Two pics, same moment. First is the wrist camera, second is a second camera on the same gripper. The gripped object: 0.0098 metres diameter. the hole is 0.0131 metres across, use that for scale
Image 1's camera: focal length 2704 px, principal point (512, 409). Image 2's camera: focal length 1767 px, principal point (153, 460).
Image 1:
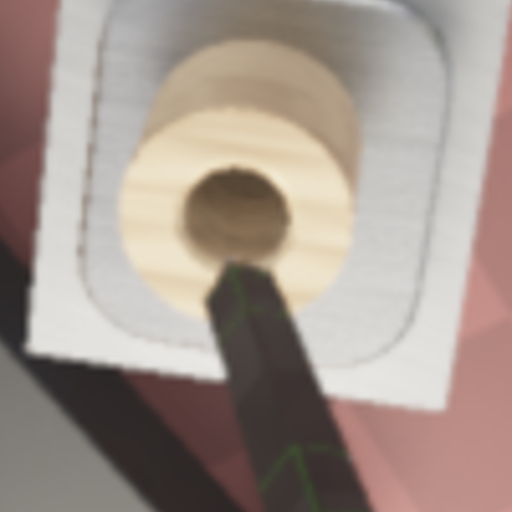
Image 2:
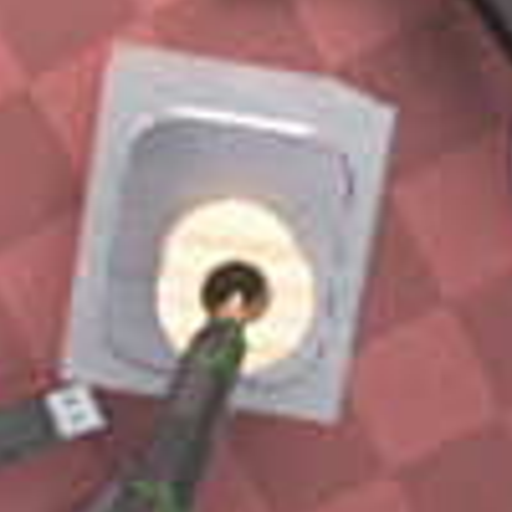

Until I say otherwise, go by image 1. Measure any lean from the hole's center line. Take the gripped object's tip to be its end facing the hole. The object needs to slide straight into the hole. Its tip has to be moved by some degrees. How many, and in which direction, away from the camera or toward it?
11 degrees, toward the camera.

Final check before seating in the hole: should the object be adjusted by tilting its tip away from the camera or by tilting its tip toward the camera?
It should be adjusted by tilting its tip 11° toward the camera.

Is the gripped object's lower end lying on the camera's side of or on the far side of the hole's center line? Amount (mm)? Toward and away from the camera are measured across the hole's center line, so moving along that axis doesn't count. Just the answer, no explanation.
1.4 mm to the far side

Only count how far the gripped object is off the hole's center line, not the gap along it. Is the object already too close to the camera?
No

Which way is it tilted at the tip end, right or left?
left

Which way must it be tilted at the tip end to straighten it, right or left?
right
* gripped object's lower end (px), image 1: (229, 258)
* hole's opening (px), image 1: (235, 219)
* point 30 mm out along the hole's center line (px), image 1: (211, 319)
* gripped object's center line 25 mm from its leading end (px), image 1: (248, 311)
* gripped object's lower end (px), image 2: (237, 298)
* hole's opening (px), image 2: (235, 297)
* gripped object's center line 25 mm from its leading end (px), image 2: (217, 346)
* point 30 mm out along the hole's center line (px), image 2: (244, 329)
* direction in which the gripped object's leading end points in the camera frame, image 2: [0.17, -0.40, 0.90]
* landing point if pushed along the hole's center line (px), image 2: (235, 289)
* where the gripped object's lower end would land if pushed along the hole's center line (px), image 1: (236, 230)

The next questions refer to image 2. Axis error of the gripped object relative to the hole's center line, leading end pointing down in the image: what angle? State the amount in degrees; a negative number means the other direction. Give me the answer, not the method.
-9

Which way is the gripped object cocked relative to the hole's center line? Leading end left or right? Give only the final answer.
right
